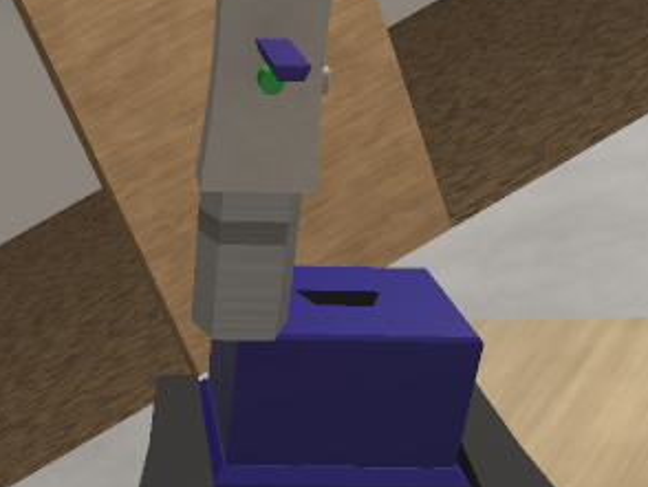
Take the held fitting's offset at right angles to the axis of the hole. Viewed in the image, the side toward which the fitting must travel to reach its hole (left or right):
Right

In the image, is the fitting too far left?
Yes

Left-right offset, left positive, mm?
9 mm

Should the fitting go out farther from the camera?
Yes

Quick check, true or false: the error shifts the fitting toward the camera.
True

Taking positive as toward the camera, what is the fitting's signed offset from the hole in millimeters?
+16 mm
